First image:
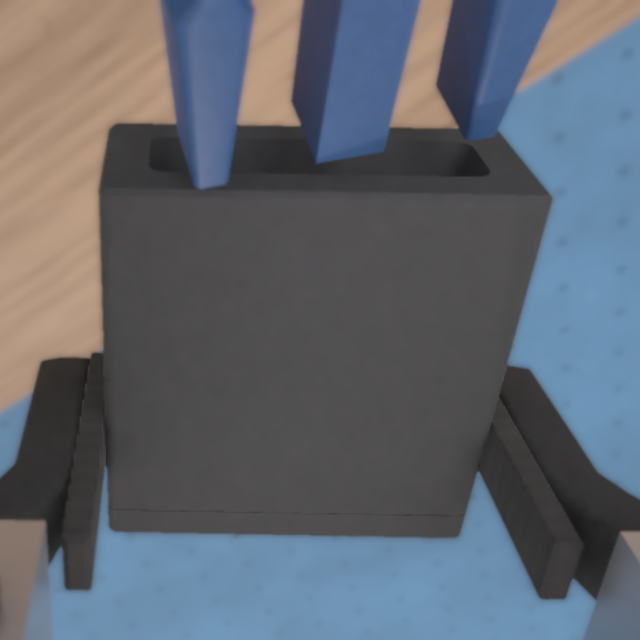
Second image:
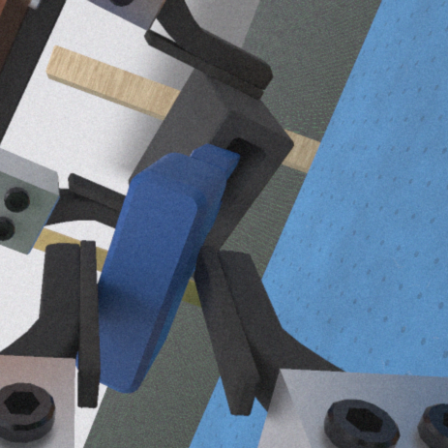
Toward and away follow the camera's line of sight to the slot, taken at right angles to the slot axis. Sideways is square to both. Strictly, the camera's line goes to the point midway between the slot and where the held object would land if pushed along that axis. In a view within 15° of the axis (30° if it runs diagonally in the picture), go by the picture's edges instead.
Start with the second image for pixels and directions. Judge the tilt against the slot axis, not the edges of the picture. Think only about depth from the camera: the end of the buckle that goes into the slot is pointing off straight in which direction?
Away from the camera

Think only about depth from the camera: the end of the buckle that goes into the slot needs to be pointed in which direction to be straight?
Toward the camera

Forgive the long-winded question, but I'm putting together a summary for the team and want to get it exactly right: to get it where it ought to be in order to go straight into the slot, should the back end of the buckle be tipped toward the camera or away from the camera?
Away

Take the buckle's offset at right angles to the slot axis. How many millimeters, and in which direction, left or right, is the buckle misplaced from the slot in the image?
2 mm, left

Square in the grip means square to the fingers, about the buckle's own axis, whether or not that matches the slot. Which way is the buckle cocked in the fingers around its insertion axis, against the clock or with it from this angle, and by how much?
With the clock, 13°

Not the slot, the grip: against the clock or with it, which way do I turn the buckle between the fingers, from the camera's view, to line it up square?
against

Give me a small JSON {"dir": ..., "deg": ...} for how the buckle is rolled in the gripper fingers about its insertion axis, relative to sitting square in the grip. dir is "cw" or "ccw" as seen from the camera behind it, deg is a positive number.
{"dir": "cw", "deg": 13}

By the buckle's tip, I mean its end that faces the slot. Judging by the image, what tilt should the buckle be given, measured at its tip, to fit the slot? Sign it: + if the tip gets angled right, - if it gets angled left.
-13°

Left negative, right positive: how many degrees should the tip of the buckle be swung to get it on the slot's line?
-13°

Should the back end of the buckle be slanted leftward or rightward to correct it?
It should be slanted rightward.

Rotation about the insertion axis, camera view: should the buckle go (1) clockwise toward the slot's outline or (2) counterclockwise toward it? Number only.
1

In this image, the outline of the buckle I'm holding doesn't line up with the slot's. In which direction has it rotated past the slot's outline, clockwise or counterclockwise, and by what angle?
Counterclockwise, 12°.

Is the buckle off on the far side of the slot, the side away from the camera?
No
